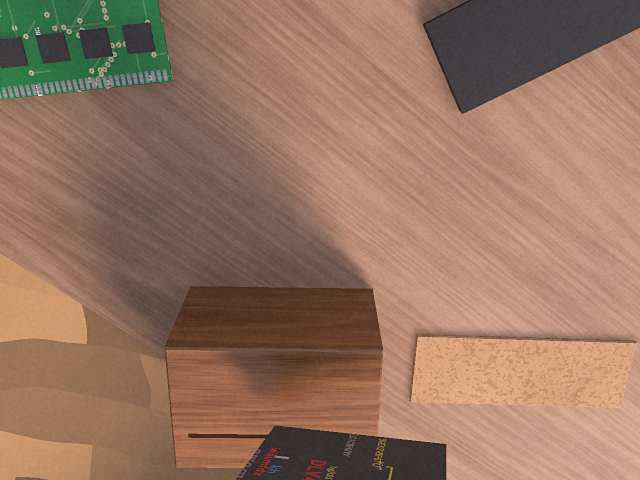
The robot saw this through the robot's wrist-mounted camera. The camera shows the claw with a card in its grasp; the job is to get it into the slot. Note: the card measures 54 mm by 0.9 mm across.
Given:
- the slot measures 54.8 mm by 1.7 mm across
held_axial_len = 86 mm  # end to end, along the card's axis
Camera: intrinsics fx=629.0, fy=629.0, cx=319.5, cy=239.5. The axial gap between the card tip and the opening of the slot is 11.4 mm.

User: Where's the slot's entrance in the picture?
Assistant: [269, 436]
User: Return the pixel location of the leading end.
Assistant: [358, 435]
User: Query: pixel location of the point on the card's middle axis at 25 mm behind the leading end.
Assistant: [345, 470]
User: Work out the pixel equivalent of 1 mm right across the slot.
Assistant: 3.0
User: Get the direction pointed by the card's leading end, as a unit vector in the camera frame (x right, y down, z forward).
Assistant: [0.20, -0.08, 0.98]
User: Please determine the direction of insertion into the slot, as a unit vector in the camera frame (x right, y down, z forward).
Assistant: [0.00, -0.38, 0.93]
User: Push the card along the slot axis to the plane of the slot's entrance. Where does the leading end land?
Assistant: [356, 412]
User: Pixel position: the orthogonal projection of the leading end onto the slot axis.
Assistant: [267, 460]
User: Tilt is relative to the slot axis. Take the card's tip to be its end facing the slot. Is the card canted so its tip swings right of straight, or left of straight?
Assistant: Right
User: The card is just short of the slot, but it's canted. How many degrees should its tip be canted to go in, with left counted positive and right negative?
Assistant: +12°
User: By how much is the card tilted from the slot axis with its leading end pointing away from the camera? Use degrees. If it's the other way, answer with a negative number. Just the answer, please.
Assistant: 17
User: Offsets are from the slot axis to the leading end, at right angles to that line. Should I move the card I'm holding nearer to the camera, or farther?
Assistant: I should move it farther.
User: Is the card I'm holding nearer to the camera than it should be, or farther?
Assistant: It's nearer than it should be.
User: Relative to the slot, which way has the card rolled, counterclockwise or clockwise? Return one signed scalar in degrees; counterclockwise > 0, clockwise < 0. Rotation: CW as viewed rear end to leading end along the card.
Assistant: 1
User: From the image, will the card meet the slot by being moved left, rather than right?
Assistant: Yes
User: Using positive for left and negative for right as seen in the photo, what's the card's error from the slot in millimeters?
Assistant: -28.7 mm
